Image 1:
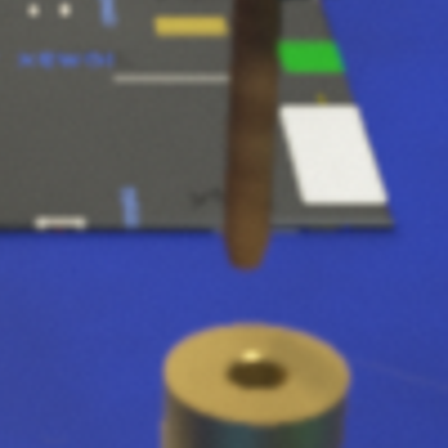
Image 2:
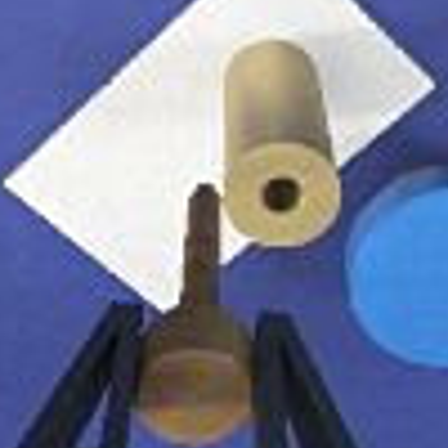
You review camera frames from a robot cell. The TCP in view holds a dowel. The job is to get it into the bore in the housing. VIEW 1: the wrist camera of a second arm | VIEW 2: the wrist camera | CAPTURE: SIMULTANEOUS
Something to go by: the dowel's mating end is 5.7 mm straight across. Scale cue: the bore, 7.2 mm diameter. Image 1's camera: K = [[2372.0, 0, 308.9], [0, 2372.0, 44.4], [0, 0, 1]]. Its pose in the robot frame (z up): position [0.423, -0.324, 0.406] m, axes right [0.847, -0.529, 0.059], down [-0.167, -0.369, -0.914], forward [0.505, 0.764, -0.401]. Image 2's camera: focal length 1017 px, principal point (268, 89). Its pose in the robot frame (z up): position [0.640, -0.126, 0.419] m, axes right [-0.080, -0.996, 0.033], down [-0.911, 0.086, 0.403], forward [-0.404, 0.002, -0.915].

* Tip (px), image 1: (245, 262)
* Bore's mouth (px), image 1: (256, 372)
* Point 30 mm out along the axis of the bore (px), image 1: (270, 137)
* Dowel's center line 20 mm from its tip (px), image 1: (252, 111)
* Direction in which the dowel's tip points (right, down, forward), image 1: [-0.05, 0.91, 0.40]
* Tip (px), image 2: (205, 192)
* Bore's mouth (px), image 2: (281, 196)
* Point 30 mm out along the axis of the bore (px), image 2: (290, 295)
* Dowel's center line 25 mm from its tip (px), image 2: (201, 278)
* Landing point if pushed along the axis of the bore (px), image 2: (206, 174)
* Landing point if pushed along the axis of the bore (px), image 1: (242, 310)
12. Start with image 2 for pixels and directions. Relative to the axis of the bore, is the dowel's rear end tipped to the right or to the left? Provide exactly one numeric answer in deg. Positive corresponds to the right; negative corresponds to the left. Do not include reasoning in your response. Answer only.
0.0
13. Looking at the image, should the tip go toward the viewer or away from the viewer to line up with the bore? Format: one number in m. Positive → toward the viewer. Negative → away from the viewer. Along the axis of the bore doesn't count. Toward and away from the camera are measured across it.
-0.0048
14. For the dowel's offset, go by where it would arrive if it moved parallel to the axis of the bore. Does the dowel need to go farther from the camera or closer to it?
Farther from the camera, by 4.8 mm.
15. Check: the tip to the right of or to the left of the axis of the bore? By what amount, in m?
0.0132 m left
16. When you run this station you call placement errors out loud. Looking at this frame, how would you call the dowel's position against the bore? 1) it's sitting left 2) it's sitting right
1
